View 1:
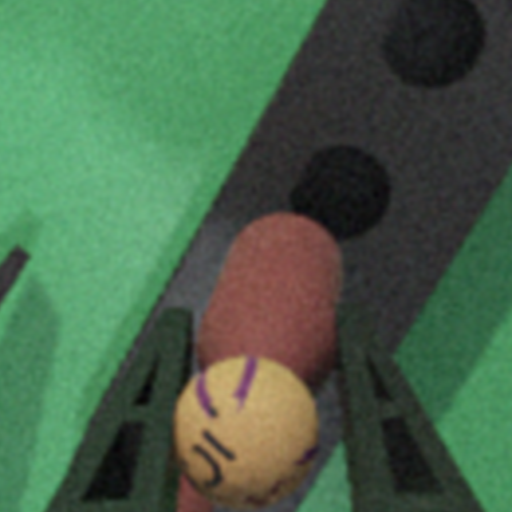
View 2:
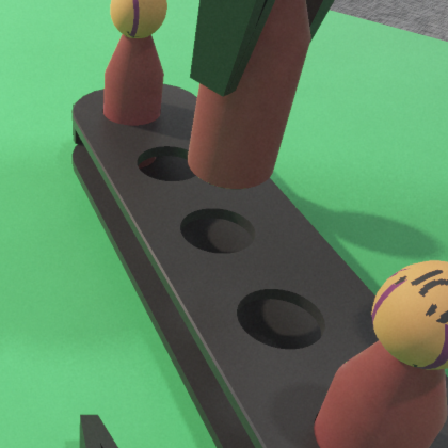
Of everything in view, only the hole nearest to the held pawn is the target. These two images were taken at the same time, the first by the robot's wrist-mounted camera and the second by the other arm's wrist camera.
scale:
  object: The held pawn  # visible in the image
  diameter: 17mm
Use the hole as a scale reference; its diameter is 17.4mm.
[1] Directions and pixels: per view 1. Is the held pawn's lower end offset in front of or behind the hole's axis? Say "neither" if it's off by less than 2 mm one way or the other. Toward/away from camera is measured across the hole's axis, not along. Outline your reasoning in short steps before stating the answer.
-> View 1: leading end at [285, 268], hole at [340, 195]
View 2: leading end at [230, 163], hole at [217, 230]
Let g be the gap along the axis, d the offset away from view 1's camera, and s the offset to the right in view 1
s ≈ -8.5 mm
In view 1 it looks 9.9 mm out along the axis: 0.25 g + 0.96 d + 0.1 s = 9.9
In view 2 it looks 13.4 mm out along the axis: 0.8 g - 0.3 d + 0.52 s = 13.4
Solving: g = 24.1 mm, d = 4.9 mm
Answer: behind

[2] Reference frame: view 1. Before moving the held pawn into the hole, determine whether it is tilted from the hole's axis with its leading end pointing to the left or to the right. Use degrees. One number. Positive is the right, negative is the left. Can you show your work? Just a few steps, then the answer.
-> Leading end at [285, 268]
50 mm back along its center line: [240, 457]
If it were straight, that would be at [269, 429]
The difference has a component of 29.2 px to the left
At about 10.12 px/mm, that's 29.2 / 10.12 = 2.9 mm
Its back end leans asin(2.9 / 50) = 3° that way, so its leading end points to the right
Answer: 3

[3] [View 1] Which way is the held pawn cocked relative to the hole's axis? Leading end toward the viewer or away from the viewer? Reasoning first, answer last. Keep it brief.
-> Leading end at [285, 268]
50 mm back along its center line: [240, 457]
If it were straight, that would be at [269, 429]
The difference has a component of 29.5 px away from the viewer
At about 9.34 px/mm, that's 29.5 / 9.34 = 3.2 mm
Its back end leans asin(3.2 / 50) = 4° that way, so its leading end points toward the viewer
Answer: toward
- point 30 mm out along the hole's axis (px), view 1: [344, 249]
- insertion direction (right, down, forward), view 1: [0.02, -0.20, 0.98]
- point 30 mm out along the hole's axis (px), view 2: [239, 112]
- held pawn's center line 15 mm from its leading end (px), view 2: [244, 96]
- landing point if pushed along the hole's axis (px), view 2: [212, 255]
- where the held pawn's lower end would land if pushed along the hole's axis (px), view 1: [289, 223]
